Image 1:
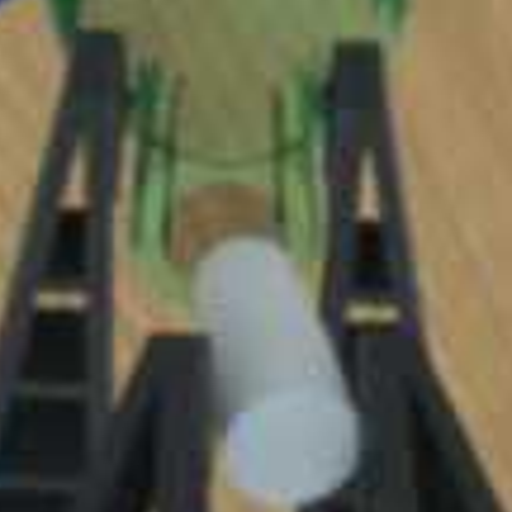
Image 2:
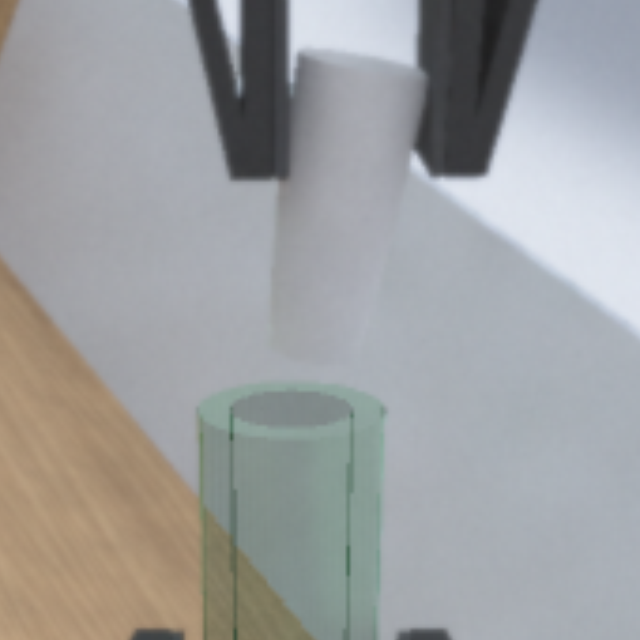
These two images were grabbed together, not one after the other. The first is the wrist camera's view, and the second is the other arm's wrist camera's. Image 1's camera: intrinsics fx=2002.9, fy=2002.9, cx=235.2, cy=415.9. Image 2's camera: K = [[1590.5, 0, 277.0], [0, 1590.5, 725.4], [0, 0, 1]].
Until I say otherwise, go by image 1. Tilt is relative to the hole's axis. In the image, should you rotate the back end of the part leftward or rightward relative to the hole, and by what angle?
Leftward, 9°
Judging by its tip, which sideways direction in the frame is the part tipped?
Left
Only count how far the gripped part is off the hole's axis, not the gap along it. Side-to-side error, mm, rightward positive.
1.9 mm
